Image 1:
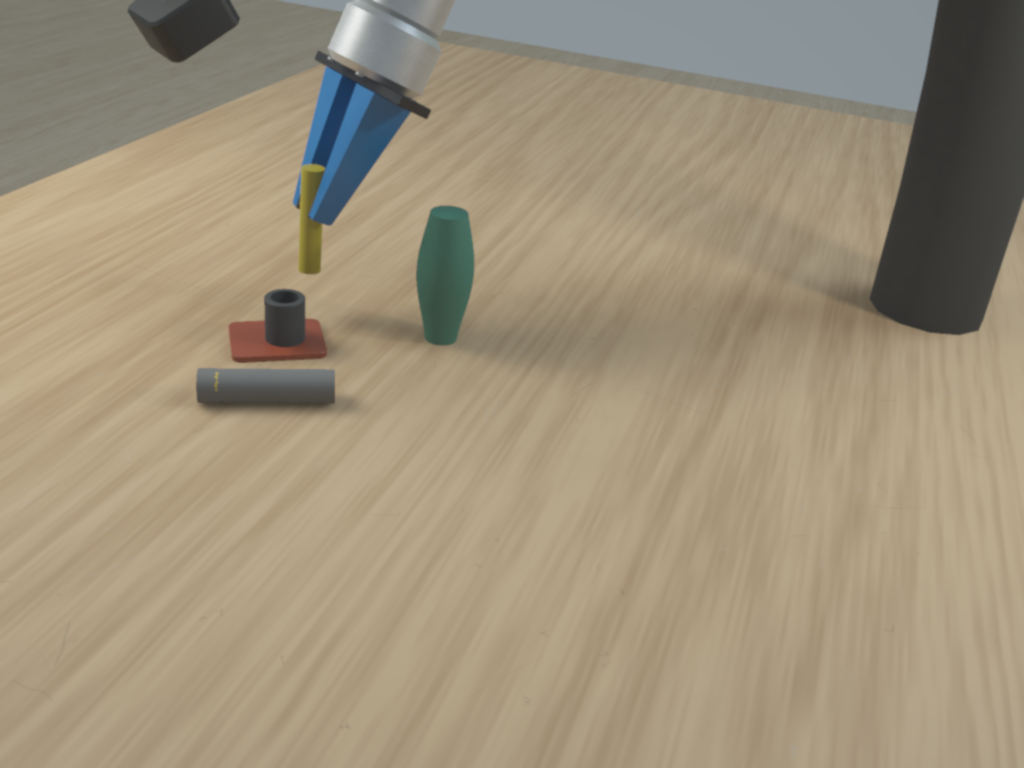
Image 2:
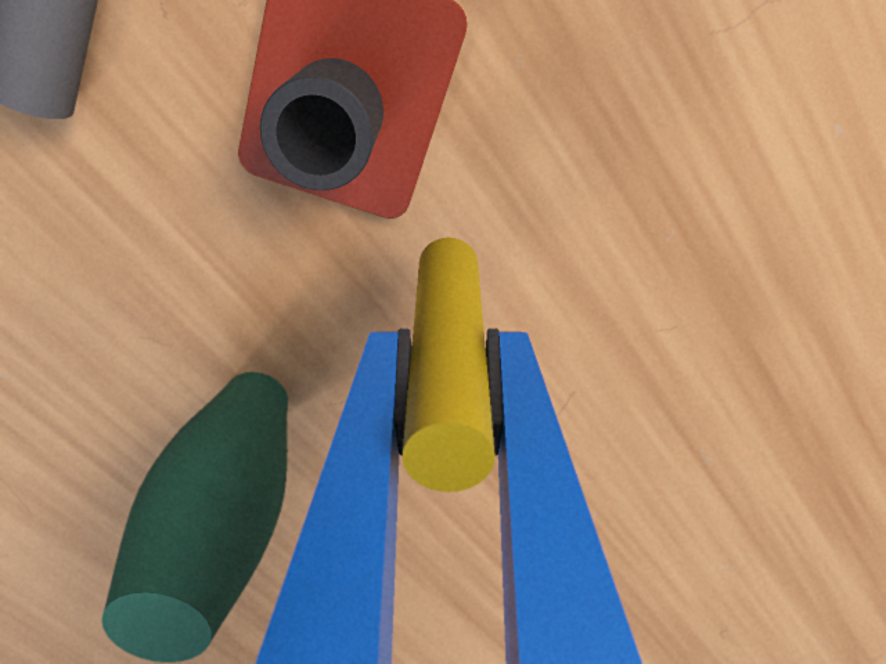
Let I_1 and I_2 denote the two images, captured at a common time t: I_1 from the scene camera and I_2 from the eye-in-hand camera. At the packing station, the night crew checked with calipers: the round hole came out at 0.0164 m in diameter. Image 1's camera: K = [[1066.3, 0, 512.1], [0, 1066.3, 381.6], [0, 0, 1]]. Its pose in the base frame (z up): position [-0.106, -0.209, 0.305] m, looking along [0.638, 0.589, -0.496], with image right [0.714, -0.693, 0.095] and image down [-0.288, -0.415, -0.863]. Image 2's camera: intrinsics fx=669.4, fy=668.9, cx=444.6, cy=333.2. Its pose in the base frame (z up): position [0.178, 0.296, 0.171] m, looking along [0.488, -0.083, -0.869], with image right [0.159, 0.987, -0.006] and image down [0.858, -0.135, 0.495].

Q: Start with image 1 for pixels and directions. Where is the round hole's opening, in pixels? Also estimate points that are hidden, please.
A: [284, 297]
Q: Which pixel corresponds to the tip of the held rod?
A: [309, 270]
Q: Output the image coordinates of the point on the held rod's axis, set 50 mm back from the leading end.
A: [312, 191]
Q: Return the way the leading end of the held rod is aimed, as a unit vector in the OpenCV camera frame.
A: [-0.12, 0.87, 0.48]
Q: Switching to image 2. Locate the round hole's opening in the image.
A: [316, 136]
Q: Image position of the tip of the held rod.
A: [448, 264]
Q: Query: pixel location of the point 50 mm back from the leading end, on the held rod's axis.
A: [448, 399]
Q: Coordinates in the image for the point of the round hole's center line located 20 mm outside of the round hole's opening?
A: [296, 162]
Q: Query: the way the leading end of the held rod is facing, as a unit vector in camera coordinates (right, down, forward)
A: [0.00, -0.53, 0.85]
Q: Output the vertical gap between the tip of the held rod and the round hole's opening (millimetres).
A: 0.4 mm
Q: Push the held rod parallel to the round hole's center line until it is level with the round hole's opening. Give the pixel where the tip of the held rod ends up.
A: [448, 264]
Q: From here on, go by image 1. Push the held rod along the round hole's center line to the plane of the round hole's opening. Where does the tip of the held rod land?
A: [309, 270]
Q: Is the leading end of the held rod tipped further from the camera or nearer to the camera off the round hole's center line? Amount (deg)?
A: nearer, 1 degree
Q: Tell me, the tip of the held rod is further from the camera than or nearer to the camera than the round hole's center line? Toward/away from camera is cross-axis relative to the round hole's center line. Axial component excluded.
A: further
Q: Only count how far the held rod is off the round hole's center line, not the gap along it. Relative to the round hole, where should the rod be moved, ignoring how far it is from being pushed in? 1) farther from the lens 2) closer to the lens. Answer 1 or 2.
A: 2
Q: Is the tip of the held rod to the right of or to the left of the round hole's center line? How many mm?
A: right, 14.4 mm
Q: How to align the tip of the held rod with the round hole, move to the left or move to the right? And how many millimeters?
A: left, 14.4 mm
